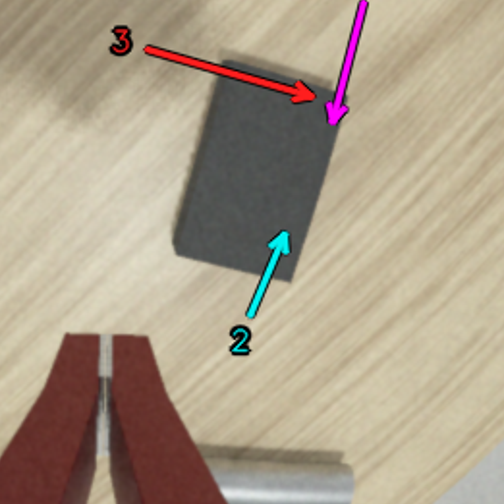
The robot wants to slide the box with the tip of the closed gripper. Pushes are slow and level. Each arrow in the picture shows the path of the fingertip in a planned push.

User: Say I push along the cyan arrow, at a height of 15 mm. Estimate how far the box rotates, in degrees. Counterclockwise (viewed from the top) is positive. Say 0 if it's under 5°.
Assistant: 17
